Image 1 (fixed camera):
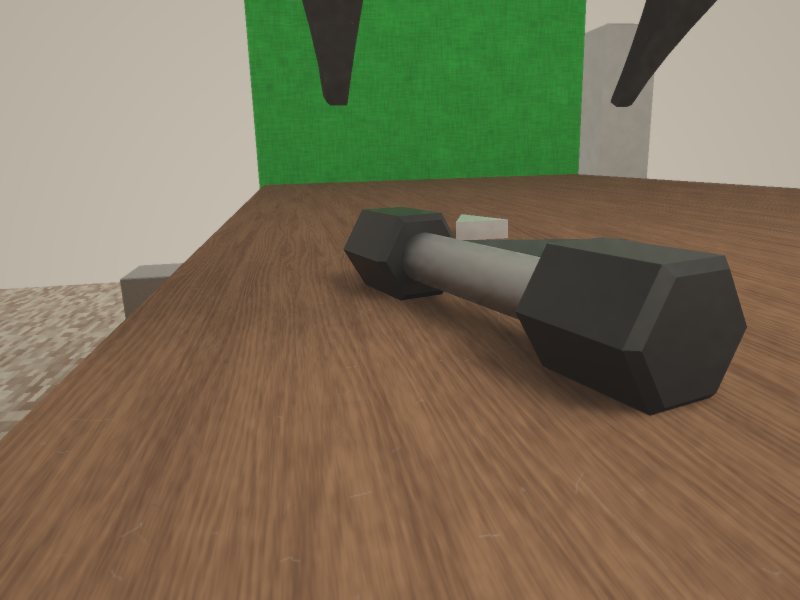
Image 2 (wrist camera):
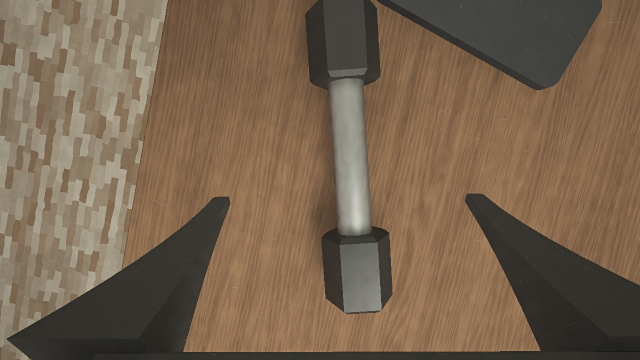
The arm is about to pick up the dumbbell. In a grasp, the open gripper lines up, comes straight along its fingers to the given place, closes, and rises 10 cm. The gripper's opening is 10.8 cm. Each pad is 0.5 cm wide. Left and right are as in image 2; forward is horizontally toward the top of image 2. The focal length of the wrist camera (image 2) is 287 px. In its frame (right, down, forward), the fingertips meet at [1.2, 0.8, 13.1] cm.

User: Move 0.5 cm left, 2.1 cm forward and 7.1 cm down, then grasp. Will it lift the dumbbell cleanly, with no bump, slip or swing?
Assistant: Yes

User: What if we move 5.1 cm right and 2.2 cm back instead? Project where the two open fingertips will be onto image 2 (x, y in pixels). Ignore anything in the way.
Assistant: [340, 247] and [577, 245]

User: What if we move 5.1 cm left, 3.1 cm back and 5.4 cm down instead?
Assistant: [180, 235] and [344, 233]

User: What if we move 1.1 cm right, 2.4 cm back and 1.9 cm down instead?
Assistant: [263, 239] and [468, 237]

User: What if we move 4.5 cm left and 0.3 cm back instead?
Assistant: [133, 206] and [366, 203]

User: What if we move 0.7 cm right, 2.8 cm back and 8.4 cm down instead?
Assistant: [276, 221] and [419, 219]

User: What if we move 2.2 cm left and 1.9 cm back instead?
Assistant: [183, 240] and [416, 237]

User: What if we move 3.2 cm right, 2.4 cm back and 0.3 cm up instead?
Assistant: [297, 254] and [537, 251]

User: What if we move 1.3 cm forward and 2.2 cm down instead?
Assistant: [242, 169] and [446, 167]
